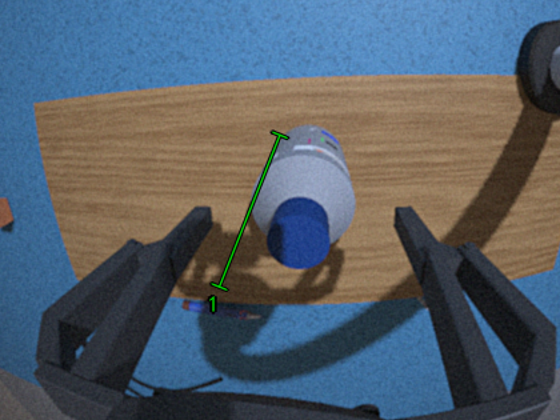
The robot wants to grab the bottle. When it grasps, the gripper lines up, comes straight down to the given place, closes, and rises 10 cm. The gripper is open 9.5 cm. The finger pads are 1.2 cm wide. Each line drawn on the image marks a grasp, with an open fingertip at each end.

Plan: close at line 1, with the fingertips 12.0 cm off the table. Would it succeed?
No
